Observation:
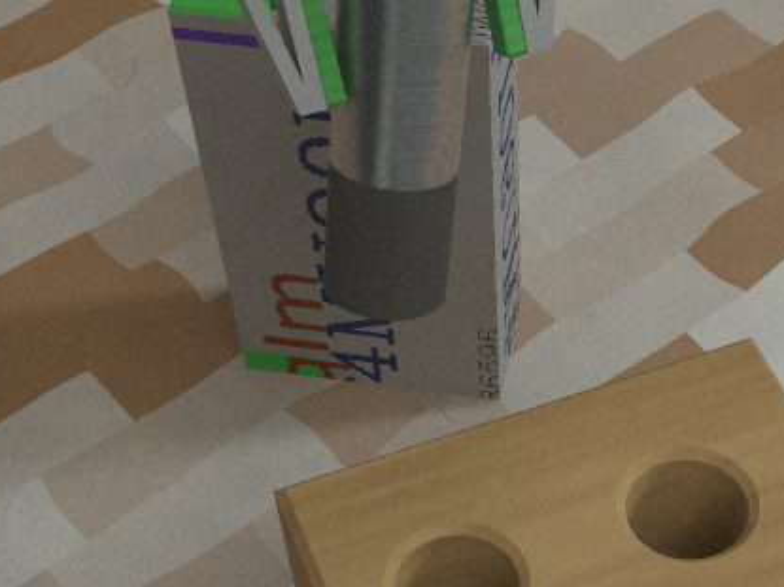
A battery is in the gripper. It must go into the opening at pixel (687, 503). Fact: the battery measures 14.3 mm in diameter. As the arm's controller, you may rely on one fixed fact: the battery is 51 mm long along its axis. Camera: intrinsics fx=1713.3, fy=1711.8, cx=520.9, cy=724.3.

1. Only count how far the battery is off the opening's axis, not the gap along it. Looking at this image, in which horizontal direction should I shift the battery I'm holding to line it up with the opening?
To the right.
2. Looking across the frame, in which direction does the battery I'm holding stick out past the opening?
To the left.
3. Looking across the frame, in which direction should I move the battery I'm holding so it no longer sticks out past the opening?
To the right.
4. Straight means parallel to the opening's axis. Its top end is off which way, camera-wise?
Away from the camera.
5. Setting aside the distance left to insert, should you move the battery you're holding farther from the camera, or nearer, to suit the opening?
Nearer
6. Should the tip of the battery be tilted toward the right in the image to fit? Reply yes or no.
yes
